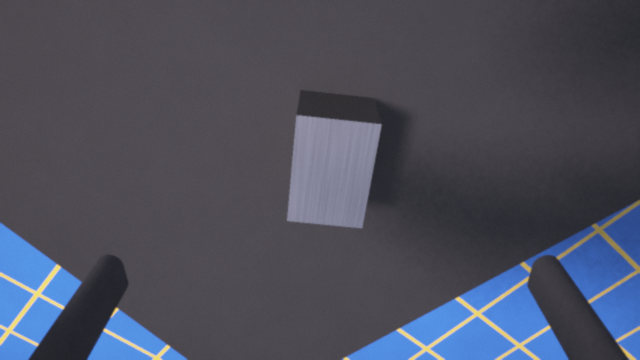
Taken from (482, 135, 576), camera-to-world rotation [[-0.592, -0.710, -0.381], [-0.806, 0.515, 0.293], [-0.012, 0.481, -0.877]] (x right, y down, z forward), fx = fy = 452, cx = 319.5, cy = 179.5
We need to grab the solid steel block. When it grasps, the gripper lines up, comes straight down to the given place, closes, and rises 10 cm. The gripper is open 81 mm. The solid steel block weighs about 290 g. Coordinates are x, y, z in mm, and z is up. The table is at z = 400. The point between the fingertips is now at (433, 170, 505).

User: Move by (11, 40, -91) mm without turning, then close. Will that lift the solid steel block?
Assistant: No.

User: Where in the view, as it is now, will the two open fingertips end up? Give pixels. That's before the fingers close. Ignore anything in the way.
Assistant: (126, 148) and (330, 147)
